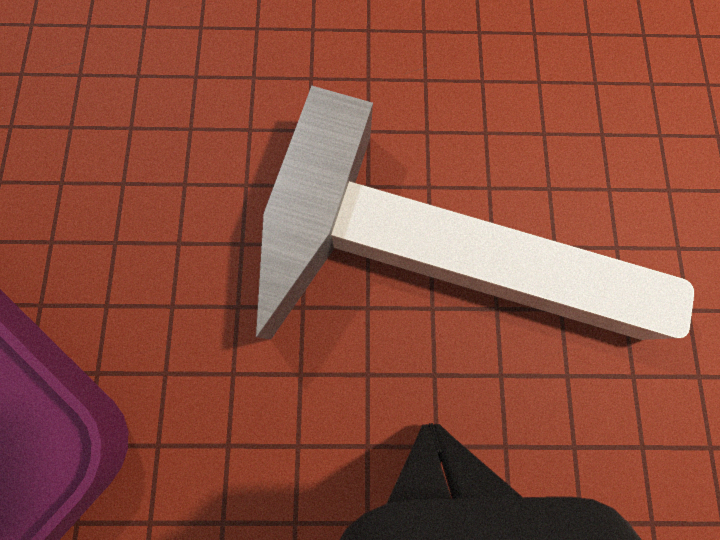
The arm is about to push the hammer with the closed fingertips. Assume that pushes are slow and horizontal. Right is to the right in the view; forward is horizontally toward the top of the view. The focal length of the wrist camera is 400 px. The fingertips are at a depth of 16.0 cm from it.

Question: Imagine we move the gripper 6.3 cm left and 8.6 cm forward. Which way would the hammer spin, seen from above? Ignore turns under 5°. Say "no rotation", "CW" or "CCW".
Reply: CW

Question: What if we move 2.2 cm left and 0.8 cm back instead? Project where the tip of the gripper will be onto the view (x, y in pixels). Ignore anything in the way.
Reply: [375, 450]
